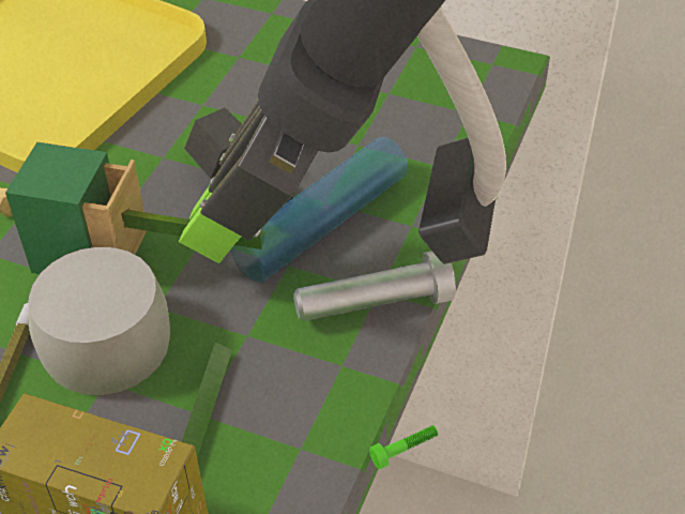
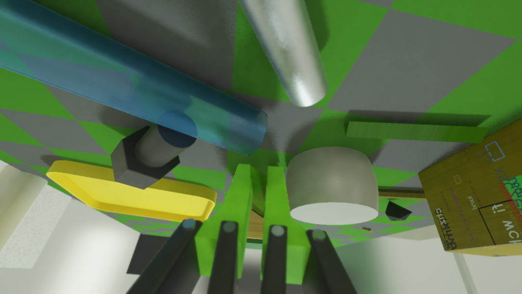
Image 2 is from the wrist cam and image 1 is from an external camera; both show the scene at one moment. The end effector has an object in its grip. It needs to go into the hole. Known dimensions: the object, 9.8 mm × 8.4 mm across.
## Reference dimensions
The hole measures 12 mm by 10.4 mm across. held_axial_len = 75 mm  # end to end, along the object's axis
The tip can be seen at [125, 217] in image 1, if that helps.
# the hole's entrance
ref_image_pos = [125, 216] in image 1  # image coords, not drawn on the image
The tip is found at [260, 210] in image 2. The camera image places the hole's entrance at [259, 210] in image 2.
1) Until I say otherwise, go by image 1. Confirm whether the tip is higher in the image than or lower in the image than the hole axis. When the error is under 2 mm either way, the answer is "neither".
neither

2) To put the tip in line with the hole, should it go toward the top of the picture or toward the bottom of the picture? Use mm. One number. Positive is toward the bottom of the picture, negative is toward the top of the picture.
0
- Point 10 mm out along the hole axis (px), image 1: [143, 219]
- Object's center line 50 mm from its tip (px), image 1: [216, 231]
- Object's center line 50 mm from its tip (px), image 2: [261, 185]
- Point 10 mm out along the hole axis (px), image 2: [260, 206]
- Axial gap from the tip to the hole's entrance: 0 mm
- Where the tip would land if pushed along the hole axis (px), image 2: [260, 210]
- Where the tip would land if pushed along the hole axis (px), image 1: [125, 217]

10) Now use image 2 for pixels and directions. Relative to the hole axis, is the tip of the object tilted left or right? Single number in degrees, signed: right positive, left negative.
0
